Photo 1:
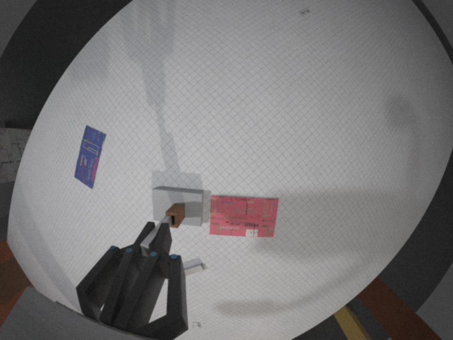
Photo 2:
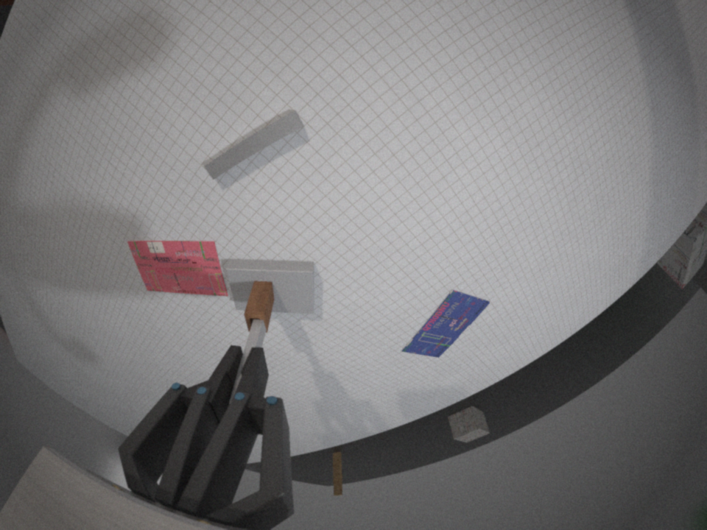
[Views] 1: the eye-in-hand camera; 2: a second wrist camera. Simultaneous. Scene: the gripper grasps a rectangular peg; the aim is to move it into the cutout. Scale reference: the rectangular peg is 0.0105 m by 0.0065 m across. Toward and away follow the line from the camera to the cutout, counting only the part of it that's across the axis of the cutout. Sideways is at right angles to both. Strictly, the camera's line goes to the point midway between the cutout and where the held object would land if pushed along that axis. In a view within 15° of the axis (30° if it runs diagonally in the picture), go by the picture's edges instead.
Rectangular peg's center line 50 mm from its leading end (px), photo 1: (152, 241)
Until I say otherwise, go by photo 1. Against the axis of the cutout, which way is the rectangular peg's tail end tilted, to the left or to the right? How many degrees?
Right, 2.3°
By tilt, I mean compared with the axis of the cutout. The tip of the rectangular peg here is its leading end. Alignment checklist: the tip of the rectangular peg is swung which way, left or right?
left
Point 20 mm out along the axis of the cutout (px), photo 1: (165, 227)
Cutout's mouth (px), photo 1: (171, 220)
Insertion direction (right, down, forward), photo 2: [-0.04, -0.58, 0.81]
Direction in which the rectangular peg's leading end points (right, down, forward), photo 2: [0.00, -0.58, 0.82]
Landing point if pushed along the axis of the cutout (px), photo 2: (260, 324)
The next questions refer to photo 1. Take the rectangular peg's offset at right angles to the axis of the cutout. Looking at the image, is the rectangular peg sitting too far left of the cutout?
Yes
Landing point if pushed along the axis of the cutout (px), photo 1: (168, 219)
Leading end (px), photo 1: (168, 219)
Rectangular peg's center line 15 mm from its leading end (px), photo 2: (254, 342)
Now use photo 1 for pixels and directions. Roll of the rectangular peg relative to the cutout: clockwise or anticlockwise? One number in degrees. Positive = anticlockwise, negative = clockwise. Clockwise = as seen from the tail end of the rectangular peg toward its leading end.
3.8
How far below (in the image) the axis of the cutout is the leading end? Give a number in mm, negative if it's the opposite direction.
0
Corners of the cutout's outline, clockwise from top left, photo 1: (168, 215), (174, 215), (174, 225), (168, 224)
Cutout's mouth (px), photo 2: (255, 324)
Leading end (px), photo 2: (260, 325)
